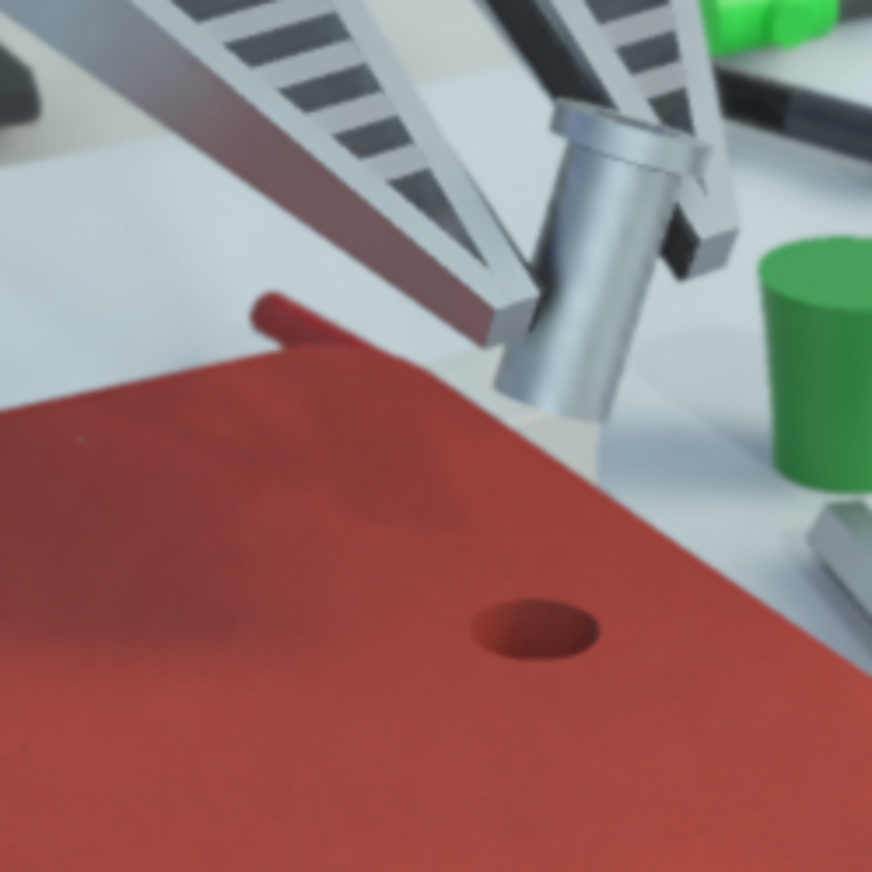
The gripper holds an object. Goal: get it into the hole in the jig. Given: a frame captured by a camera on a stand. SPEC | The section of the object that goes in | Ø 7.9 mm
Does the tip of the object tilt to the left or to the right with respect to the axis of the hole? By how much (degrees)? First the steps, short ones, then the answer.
Tip at (550, 403)
10 mm back along its center line: (595, 256)
If it were straight, that would be at (554, 260)
The difference has a component of 40.4 px to the right
At about 15.55 px/mm, that's 40.4 / 15.55 = 2.6 mm
Its tail end leans asin(2.6 / 10) = 15° that way, so its tip points to the left
Final answer: Left, 15°
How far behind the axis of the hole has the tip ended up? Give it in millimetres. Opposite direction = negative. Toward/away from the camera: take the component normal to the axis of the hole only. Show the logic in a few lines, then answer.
Tip at (550, 403), hole at (534, 629)
Gap along the axis ≈ 17.4 mm
Pushed straight in, it lands at (543, 642)
Its miss has a component of 12.8 px toward the viewer
Scale that way ≈ 6.99 px/mm
Offset = 12.8 / 6.99 = 1.8 mm
Final answer: -1.8
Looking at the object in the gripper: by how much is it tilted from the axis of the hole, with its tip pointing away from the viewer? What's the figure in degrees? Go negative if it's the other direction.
-15
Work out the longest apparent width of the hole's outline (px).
132 px
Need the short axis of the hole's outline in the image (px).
61 px
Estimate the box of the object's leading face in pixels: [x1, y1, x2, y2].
[492, 383, 608, 423]
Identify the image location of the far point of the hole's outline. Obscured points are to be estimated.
(535, 599)
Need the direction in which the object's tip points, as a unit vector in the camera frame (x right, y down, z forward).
[-0.29, 0.95, 0.07]
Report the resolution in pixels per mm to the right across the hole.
15.0
